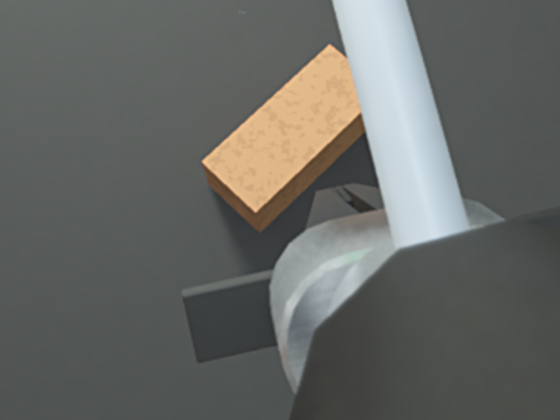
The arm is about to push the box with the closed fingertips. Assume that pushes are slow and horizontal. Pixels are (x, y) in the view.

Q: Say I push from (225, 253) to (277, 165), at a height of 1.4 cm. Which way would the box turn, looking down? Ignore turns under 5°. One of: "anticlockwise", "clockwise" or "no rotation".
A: no rotation
